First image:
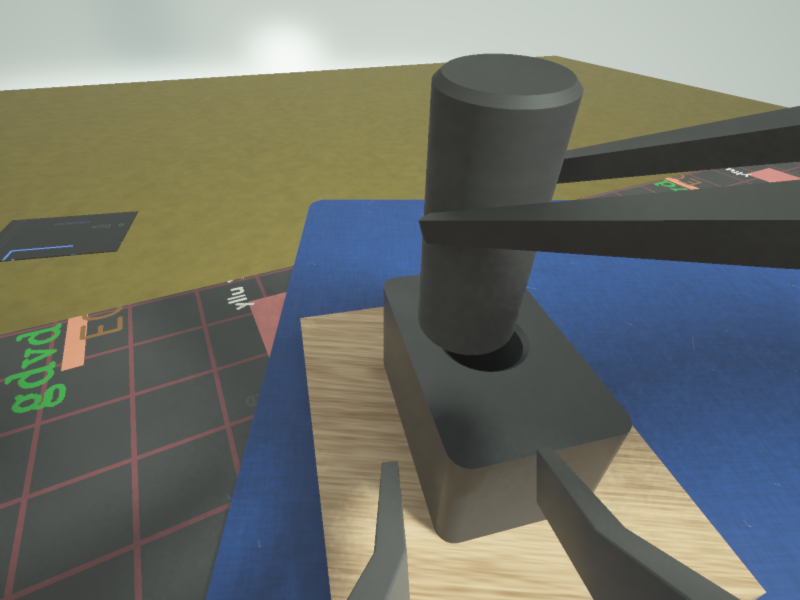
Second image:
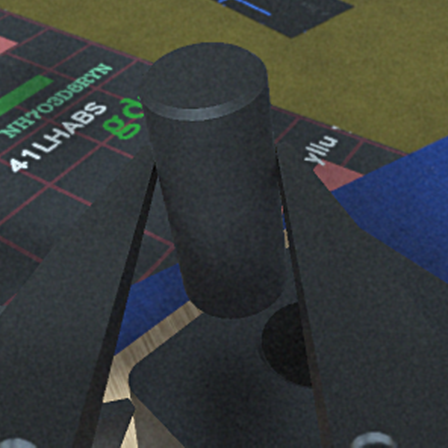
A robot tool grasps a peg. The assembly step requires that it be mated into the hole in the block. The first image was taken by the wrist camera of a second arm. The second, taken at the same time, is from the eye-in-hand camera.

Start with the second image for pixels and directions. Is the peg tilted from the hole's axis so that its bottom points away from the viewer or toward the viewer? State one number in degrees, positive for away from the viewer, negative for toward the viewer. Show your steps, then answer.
Bottom at (236,278)
50 mm back along its center line: (214,147)
If it were straight, that would be at (234,141)
The difference has a component of 5.9 px toward the viewer
At about 2.5 px/mm, that's 5.9 / 2.5 = 2.4 mm
Its back end leans asin(2.4 / 50) = 3° that way, so its bottom points away from the viewer
Answer: 3
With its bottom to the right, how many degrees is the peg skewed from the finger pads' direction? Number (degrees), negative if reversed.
6
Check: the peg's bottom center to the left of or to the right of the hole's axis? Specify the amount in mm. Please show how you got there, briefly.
Bottom at (236,278), hole at (312,337)
Gap along the axis ≈ 25.2 mm
Pushed straight in, it lands at (237,335)
Its miss has a component of 75.7 px to the left
Scale that way ≈ 3.27 px/mm
Offset = 75.7 / 3.27 = 23.1 mm
Answer: left, 23.1 mm
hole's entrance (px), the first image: (483,338)
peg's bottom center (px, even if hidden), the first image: (465,321)
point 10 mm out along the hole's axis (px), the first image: (487,318)
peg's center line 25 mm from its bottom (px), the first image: (475,259)
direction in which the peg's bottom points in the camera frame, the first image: [-0.01, 0.72, 0.69]
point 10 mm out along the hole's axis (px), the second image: (314,315)
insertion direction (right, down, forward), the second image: [0.01, 0.83, 0.55]
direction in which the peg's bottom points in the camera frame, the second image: [0.11, 0.81, 0.58]
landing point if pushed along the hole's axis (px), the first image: (456,375)
